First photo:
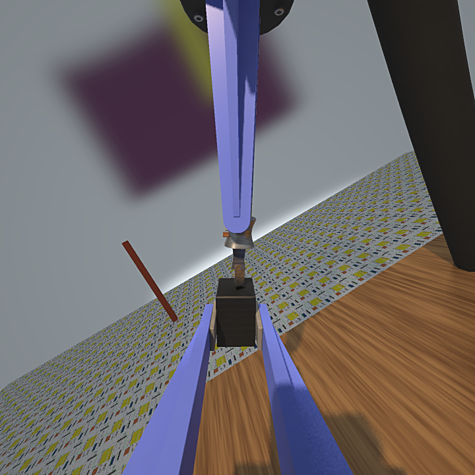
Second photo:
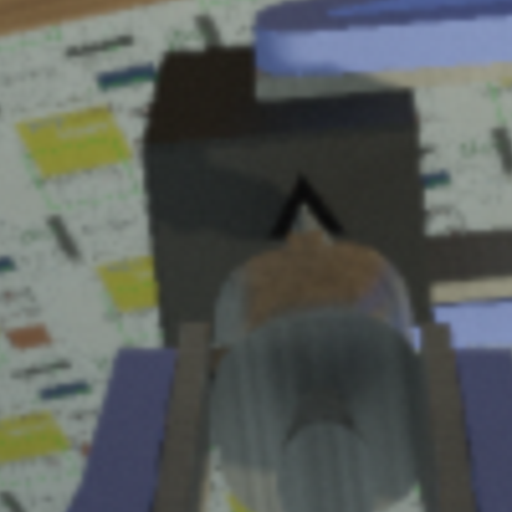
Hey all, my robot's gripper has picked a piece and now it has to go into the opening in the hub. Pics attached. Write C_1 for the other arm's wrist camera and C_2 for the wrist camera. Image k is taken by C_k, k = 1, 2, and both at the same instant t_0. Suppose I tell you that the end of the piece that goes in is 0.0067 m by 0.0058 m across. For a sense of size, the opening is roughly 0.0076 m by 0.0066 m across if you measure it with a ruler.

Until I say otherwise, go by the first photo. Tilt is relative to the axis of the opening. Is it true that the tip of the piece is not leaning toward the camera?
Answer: Yes

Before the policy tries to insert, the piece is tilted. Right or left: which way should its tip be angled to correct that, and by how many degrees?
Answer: Right, 3 degrees

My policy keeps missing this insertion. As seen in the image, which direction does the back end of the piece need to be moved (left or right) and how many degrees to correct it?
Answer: Left, 3 degrees

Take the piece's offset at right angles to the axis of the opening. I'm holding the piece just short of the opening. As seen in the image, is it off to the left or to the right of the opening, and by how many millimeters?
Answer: To the left, 1.4 mm
